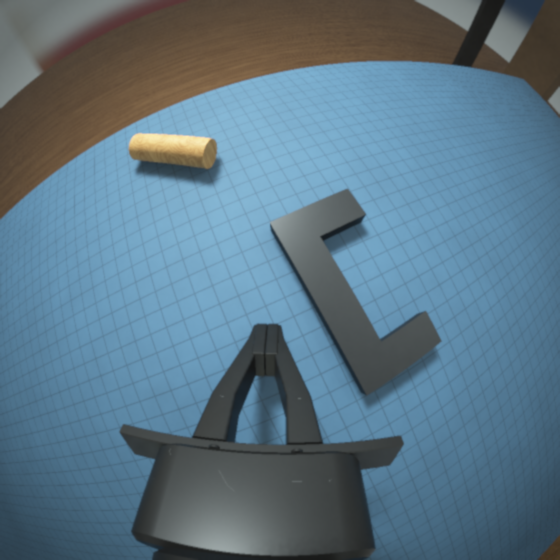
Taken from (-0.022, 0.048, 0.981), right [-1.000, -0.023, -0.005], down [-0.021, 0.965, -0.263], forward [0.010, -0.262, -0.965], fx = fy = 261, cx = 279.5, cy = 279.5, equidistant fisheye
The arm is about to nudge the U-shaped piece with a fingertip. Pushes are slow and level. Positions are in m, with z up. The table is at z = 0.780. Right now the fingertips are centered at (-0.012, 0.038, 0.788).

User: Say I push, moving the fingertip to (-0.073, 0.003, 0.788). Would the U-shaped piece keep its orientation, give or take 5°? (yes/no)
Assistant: yes
